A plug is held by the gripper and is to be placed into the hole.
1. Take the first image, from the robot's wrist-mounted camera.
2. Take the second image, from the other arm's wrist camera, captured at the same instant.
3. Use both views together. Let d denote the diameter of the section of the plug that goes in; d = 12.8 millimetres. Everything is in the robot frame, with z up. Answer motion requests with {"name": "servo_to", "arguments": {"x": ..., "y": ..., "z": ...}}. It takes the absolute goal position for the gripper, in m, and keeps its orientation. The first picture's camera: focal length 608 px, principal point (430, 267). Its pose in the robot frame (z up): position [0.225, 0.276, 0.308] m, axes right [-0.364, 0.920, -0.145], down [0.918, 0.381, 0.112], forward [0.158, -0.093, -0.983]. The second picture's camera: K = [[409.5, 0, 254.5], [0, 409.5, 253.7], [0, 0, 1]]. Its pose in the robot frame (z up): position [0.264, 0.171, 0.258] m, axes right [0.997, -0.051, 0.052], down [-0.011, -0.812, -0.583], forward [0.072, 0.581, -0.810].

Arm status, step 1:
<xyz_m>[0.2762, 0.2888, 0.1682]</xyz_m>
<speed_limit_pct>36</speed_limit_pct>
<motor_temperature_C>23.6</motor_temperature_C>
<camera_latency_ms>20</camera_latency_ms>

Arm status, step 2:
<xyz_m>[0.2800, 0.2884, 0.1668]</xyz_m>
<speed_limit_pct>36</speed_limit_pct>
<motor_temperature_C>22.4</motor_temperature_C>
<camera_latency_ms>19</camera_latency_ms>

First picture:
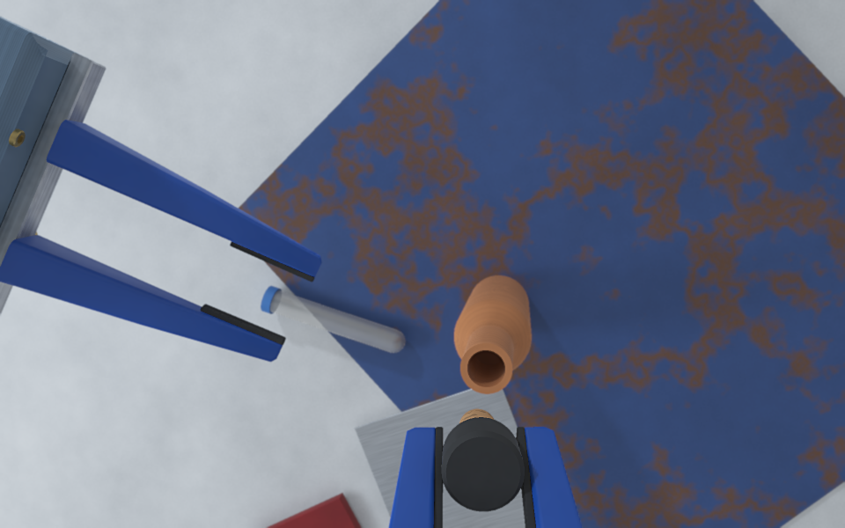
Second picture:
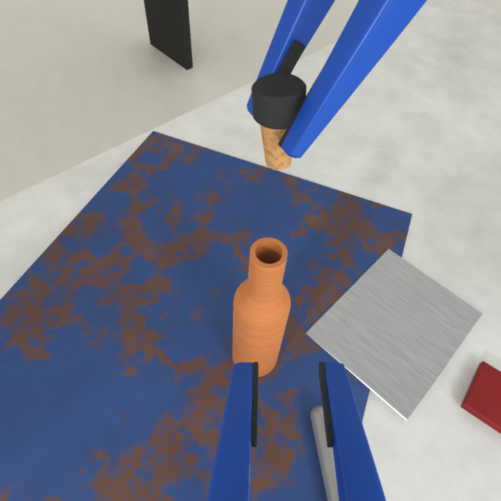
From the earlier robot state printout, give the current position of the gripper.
[0.2800, 0.2884, 0.1668]
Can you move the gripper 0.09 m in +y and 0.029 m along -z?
{"name": "servo_to", "arguments": {"x": 0.2800, "y": 0.3784, "z": 0.1378}}
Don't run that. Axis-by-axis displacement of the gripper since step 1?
[0.0038, -0.0004, -0.0014]
